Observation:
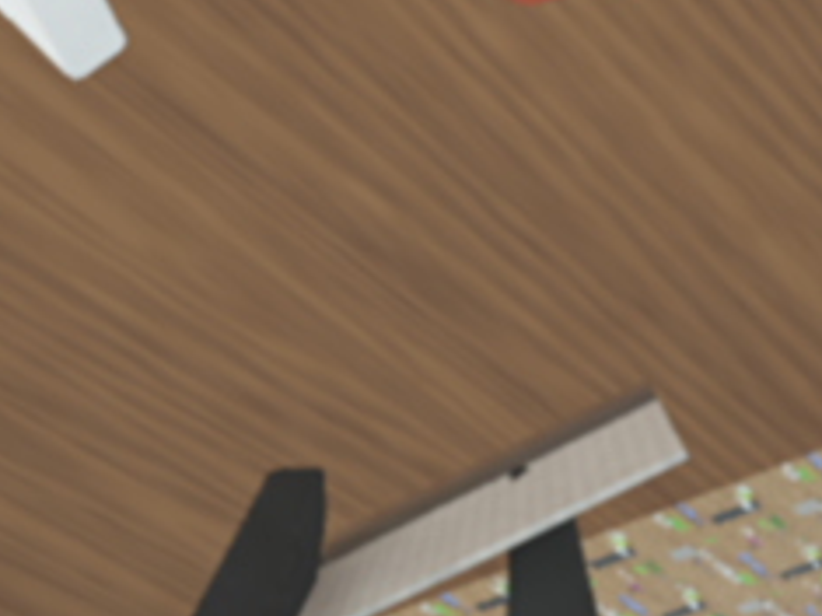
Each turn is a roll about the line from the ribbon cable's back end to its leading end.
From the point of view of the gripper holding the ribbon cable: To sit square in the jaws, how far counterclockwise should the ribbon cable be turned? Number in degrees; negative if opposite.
-26

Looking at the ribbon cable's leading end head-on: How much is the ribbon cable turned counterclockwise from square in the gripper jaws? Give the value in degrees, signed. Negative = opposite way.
-26
